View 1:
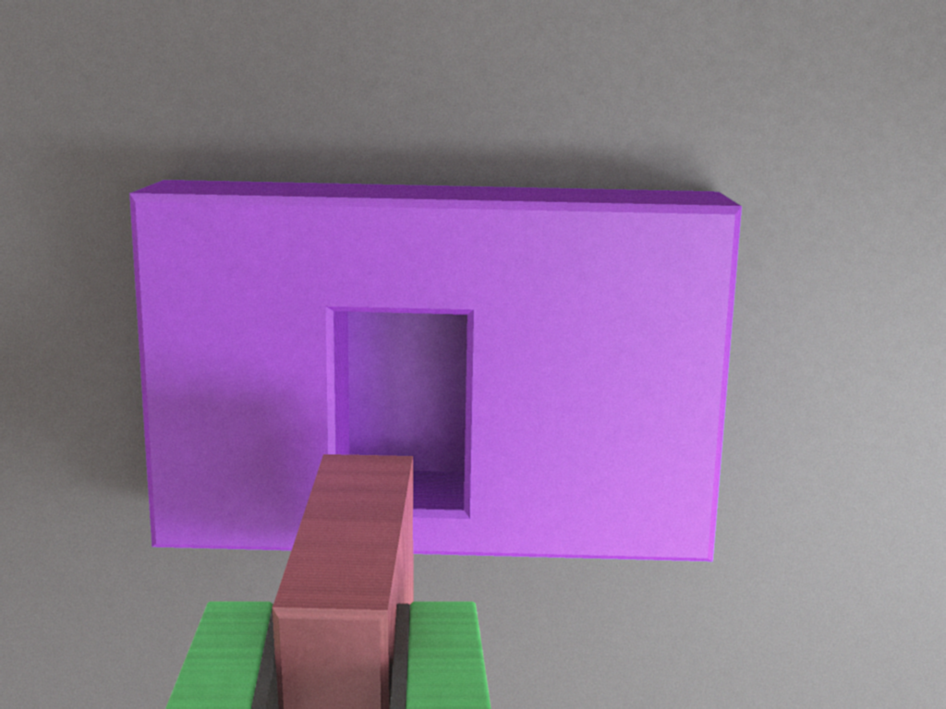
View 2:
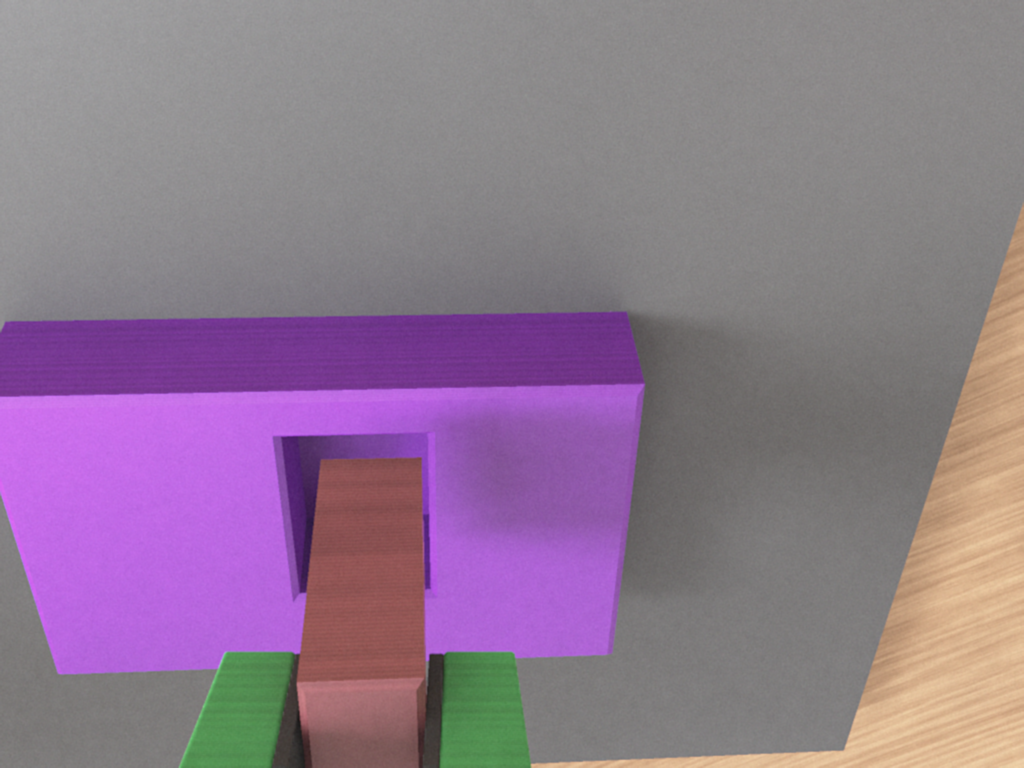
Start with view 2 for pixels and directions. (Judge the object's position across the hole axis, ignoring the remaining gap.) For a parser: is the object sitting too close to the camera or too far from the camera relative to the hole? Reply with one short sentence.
It is too close to the camera.
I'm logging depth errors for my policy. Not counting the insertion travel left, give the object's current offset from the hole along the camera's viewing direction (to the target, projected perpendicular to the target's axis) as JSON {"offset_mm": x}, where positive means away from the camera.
{"offset_mm": -12.7}
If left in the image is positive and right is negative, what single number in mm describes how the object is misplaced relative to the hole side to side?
-2.2 mm
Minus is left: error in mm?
2.2 mm
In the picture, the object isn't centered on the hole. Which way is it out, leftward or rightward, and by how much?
Rightward, 2.2 mm
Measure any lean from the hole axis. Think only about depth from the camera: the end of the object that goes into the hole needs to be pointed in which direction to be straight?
Toward the camera
